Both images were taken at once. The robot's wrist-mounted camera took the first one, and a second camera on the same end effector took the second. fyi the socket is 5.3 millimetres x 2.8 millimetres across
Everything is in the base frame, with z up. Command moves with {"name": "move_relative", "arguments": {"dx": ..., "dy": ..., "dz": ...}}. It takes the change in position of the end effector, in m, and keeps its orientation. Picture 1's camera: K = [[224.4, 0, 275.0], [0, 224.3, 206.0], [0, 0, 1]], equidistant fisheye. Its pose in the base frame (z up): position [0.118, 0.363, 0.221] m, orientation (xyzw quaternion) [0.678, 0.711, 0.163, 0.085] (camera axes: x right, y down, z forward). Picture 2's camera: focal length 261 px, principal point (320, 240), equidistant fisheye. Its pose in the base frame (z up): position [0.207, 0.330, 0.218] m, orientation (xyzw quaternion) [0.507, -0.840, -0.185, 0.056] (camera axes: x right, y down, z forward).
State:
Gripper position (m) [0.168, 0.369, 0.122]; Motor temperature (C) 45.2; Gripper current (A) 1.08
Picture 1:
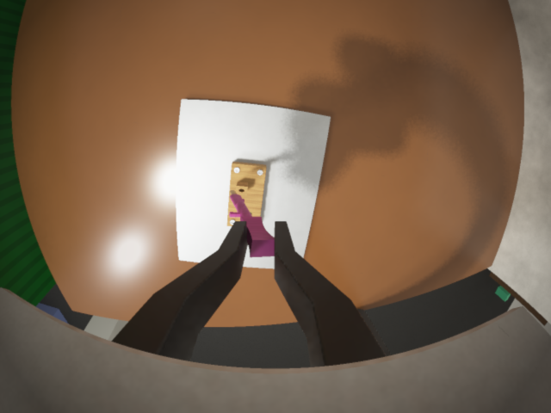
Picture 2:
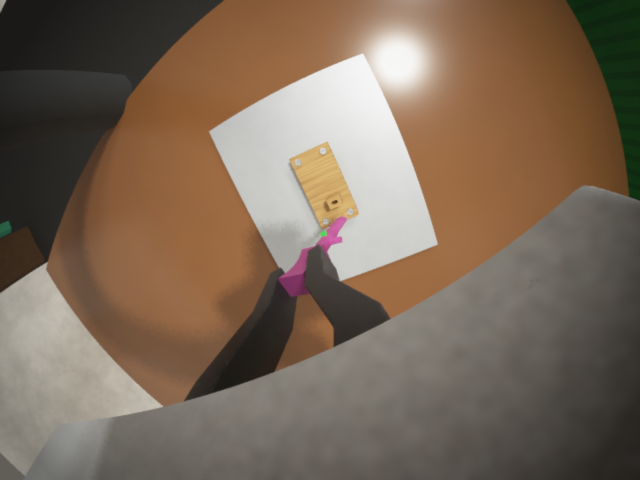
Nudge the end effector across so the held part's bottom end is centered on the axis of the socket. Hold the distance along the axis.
{"name": "move_relative", "arguments": {"dx": 0.005, "dy": 0.006, "dz": 0.000}}
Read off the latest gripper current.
1.08 A
